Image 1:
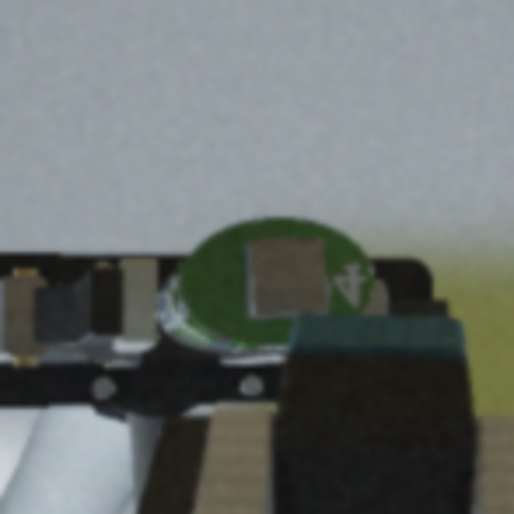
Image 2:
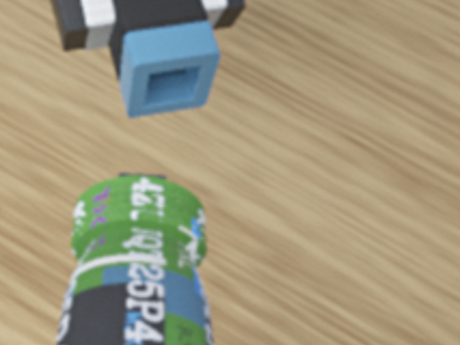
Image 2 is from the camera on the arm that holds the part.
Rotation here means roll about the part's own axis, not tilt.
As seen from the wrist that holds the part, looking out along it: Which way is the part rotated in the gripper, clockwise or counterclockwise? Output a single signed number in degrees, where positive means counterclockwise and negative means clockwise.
-3
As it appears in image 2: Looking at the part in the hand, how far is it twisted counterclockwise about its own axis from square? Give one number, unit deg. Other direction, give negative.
-3
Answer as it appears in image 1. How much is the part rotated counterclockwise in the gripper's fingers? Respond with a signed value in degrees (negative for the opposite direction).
+3
